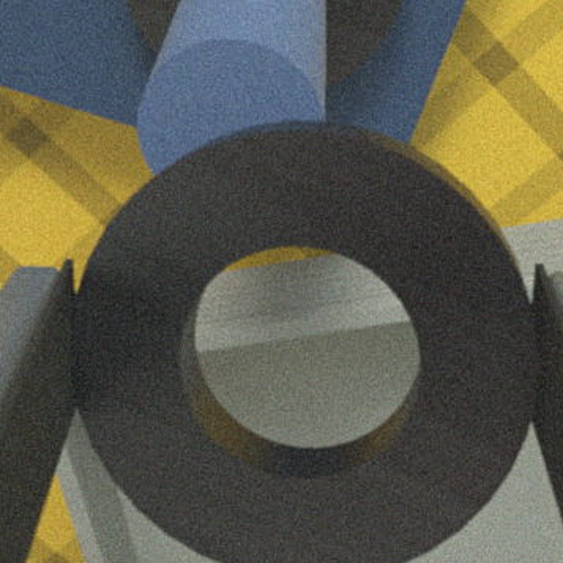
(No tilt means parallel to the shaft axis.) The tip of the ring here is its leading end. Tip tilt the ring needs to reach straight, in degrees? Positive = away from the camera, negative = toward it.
-13°
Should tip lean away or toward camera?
toward
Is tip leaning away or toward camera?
away
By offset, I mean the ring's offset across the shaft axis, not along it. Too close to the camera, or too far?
Too far.
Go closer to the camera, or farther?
Closer.
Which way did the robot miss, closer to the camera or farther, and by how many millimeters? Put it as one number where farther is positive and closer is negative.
+12.8 mm
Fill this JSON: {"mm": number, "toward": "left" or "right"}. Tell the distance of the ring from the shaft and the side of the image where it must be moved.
{"mm": 7.3, "toward": "left"}
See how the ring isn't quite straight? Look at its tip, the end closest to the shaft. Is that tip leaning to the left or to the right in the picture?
Right
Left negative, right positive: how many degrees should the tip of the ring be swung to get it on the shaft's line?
-6°
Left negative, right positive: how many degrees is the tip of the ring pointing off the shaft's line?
6°
